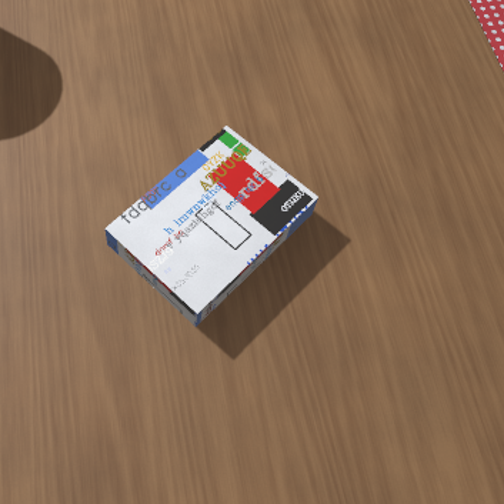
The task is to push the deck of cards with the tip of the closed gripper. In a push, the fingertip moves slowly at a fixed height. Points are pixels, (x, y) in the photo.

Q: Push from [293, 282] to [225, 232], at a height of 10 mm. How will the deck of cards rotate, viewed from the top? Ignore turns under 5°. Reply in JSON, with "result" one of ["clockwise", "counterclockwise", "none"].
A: {"result": "none"}
